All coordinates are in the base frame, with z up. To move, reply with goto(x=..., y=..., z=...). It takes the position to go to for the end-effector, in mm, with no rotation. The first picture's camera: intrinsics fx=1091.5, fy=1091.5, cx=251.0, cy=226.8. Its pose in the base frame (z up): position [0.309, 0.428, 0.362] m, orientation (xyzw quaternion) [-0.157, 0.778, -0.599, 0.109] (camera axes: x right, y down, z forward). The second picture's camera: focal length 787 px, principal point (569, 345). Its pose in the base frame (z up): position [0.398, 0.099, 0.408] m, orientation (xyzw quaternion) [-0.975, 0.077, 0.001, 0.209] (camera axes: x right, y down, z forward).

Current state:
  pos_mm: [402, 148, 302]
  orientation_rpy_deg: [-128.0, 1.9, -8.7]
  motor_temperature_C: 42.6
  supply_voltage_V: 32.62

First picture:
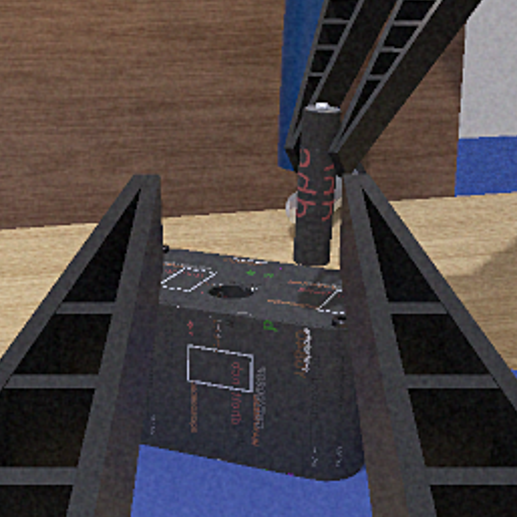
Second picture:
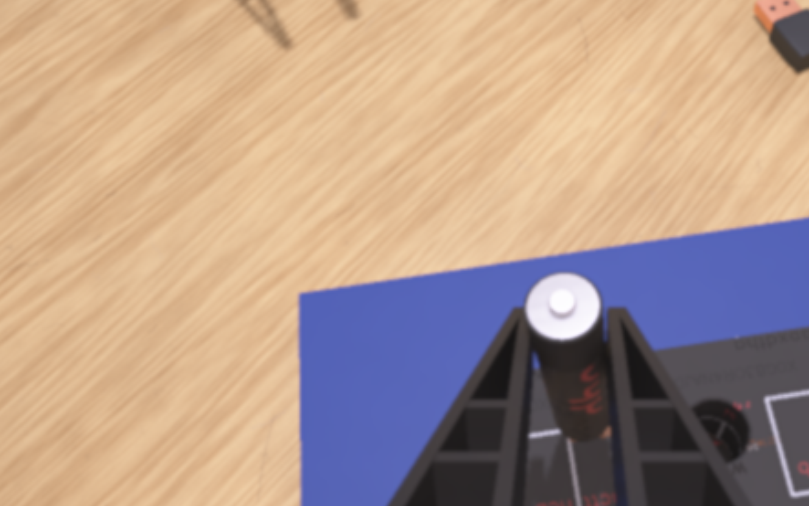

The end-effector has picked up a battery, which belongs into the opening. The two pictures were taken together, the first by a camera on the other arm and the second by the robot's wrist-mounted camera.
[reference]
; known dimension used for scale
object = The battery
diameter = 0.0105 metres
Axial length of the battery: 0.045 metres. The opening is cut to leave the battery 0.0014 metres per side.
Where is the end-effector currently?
[402, 148, 302]
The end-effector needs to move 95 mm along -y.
goto(x=402, y=53, z=302)
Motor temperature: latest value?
42.6 C
